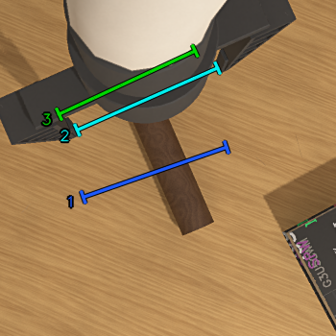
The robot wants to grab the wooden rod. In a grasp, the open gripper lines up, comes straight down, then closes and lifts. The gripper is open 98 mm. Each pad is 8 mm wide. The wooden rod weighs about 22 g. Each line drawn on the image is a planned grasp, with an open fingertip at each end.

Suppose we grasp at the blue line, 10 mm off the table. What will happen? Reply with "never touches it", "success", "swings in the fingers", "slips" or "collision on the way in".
success
